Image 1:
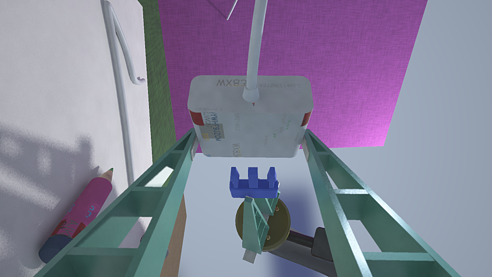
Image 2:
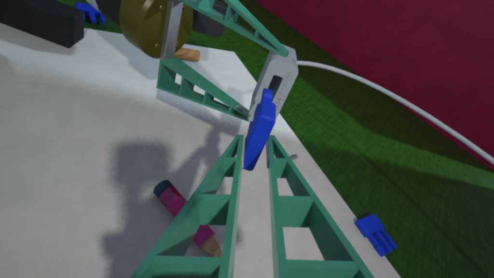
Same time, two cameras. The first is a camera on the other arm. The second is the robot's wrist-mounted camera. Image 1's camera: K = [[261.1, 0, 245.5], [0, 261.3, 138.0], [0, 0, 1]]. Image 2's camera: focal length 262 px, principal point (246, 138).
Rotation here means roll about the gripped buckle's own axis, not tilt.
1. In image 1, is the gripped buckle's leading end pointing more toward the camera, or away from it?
toward
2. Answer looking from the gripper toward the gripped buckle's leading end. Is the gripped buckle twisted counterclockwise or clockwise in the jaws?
clockwise
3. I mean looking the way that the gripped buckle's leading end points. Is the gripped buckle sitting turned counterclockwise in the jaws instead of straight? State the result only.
no
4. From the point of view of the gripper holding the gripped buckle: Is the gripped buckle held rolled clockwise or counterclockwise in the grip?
clockwise
